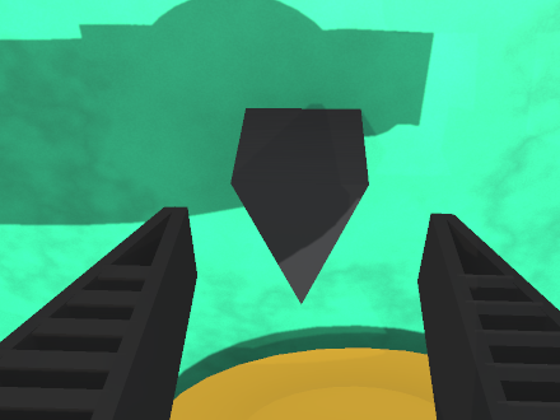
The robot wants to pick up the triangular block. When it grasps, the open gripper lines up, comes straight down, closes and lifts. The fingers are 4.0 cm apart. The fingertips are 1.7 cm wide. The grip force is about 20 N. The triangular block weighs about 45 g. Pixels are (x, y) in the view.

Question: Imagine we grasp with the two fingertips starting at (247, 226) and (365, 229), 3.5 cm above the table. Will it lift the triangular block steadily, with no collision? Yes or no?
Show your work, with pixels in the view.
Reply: Way in: clear.
The fingers overlap it by 0.8 cm from their tips.
Width at the pads: 2.8 cm
Once gripped, the pads press on it about 20° from head-on.
Weight: about 45 g
Center of mass: (302, 186), 0.7 cm horizontally from the middle of where it's gripped
The pads can hold that.
Answer: Yes
